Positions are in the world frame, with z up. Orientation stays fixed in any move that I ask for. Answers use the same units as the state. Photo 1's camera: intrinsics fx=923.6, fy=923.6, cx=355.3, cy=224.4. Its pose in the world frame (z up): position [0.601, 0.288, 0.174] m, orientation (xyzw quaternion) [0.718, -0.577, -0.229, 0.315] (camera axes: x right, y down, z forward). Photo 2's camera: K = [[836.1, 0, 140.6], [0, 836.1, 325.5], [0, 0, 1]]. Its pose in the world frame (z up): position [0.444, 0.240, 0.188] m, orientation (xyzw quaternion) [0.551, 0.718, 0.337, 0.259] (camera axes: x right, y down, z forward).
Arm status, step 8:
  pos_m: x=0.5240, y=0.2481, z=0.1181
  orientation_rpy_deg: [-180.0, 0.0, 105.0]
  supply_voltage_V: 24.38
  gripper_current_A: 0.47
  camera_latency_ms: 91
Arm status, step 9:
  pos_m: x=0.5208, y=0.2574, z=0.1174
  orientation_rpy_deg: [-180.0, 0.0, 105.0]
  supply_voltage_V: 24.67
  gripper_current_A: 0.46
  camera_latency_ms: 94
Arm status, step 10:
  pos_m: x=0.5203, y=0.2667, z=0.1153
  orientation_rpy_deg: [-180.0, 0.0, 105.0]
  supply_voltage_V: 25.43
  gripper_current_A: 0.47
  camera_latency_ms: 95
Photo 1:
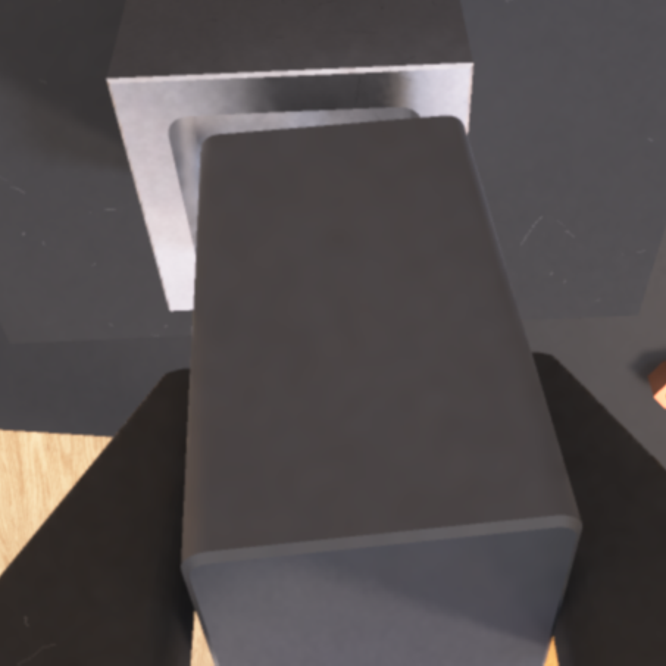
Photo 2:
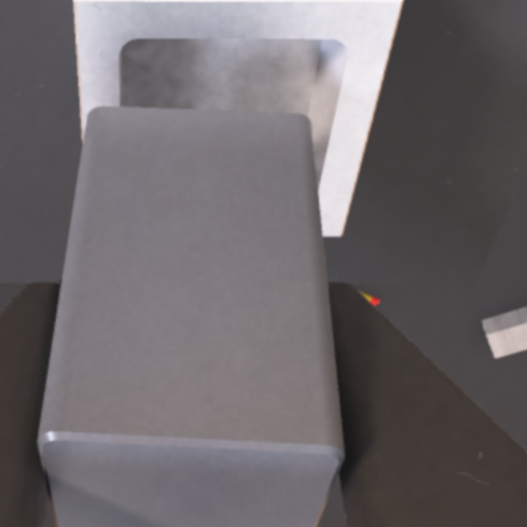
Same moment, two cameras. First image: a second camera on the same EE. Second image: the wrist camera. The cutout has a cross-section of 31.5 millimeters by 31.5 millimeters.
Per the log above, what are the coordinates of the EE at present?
x=0.5203, y=0.2667, z=0.1153

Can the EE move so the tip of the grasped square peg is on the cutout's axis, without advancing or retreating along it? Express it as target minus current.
x=-0.0056, y=0.0035, z=0.0000

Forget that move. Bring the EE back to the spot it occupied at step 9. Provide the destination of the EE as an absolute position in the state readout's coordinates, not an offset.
x=0.5208, y=0.2574, z=0.1174

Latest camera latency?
95 ms
